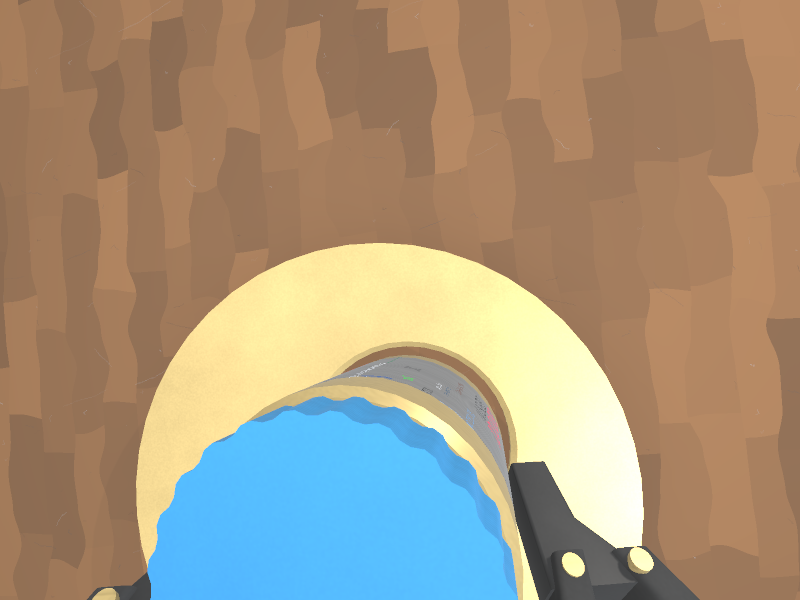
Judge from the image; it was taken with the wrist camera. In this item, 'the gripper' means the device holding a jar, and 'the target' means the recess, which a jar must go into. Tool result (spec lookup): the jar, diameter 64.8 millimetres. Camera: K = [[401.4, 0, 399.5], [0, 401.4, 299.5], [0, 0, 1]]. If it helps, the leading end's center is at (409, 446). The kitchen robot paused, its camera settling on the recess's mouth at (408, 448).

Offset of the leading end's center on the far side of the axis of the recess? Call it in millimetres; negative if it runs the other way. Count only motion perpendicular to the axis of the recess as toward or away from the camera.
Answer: -3

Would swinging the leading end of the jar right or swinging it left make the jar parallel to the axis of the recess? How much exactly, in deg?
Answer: Left, 6°

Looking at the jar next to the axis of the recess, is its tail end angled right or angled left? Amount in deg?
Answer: Left, 6°

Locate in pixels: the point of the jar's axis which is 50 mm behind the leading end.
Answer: (371, 512)

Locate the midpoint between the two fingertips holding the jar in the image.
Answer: (380, 482)

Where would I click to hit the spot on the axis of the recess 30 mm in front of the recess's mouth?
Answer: (401, 483)

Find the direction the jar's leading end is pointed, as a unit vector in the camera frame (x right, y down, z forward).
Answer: [0.20, 0.05, 0.98]

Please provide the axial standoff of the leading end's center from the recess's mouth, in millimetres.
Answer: 5 mm

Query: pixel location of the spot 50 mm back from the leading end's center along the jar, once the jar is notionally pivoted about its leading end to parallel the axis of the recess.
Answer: (393, 519)

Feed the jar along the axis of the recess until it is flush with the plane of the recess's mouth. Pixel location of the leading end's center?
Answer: (410, 441)

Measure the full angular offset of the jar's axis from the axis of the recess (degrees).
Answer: 6°
